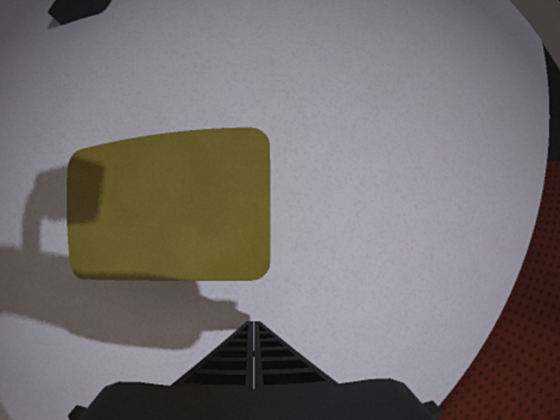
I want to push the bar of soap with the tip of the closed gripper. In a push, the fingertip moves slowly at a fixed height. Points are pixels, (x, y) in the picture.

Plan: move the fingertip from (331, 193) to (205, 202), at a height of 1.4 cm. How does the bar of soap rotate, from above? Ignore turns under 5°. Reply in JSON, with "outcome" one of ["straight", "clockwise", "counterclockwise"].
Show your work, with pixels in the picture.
In the picture, it goes mostly left.
The center of mass is at (163, 207).
The push's line passes through the center of mass.
Pushing left, through the center of mass, slides it with almost no turn.
Answer: {"outcome": "straight"}
